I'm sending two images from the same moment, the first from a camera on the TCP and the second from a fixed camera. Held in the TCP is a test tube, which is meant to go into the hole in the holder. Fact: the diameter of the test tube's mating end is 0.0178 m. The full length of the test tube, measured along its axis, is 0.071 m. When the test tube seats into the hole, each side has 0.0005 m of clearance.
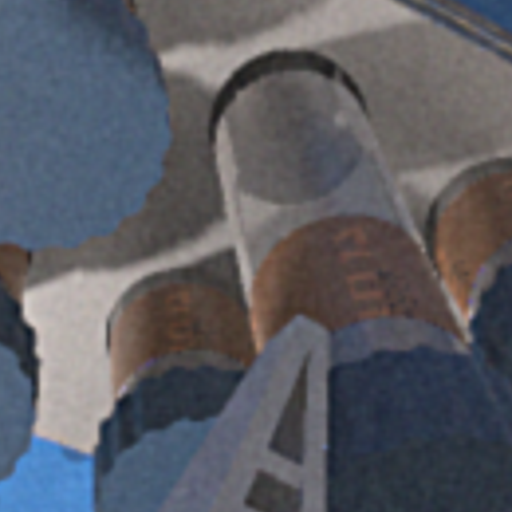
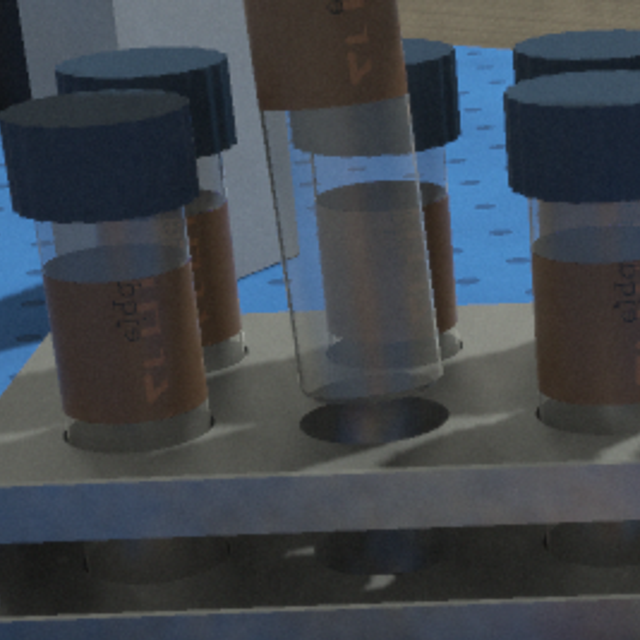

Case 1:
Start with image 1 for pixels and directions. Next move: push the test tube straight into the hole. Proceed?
No. Tilt the test tube's back end 5.8° closer to the camera, pivoting on its tip. Then guide it straight in.
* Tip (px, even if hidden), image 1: [292, 142]
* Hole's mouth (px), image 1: [289, 129]
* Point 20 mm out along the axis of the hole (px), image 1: [314, 189]
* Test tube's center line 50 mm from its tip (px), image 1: [374, 391]
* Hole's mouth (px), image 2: [374, 418]
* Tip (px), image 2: [372, 388]
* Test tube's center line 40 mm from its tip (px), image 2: [327, 55]
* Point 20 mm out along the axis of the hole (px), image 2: [360, 261]
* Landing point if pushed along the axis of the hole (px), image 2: [375, 418]
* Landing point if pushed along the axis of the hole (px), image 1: [287, 131]
